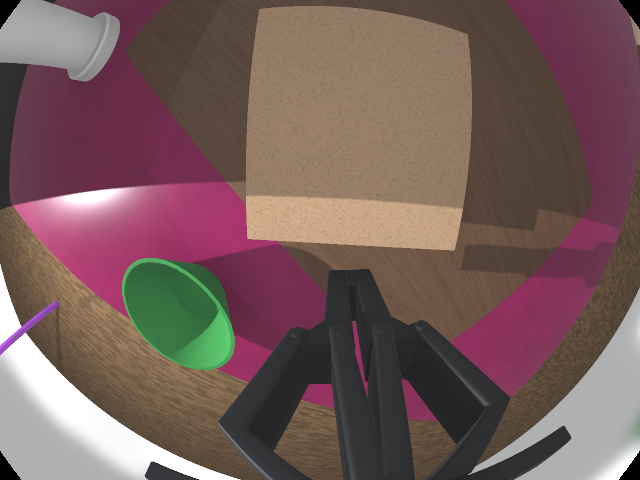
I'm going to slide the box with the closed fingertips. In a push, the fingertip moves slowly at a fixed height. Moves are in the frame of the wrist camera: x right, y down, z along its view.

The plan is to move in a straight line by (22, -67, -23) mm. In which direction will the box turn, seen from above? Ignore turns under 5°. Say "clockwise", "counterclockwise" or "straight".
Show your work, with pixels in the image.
The push goes from (349, 288) to (396, 162).
In the image, it goes mostly up.
The center of mass is at (356, 128). Projected to the push's height, it's at (363, 120).
The push's line passes right of the center of mass.
Pushing up, right of the center of mass, turns it counterclockwise.
Answer: counterclockwise

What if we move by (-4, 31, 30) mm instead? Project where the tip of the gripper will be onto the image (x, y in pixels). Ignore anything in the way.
(337, 320)

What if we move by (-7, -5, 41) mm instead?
(333, 270)
